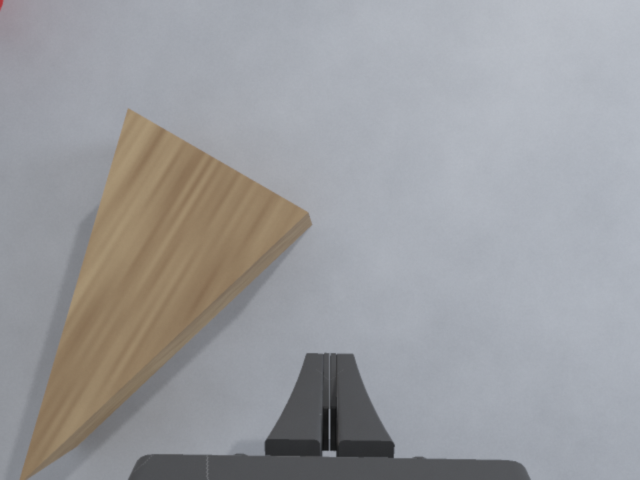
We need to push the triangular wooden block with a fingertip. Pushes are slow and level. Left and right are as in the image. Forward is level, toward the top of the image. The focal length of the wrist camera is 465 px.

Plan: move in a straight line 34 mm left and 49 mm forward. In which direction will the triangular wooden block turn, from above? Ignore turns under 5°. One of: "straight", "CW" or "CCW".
CCW

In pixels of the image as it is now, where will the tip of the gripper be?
[223, 216]

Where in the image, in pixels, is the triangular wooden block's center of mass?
[170, 266]

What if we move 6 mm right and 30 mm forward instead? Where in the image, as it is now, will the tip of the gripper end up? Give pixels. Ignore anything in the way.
[349, 277]

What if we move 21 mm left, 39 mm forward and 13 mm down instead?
[269, 250]

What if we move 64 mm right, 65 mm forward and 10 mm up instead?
[540, 160]

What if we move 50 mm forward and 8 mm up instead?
[328, 211]

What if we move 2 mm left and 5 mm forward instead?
[323, 357]
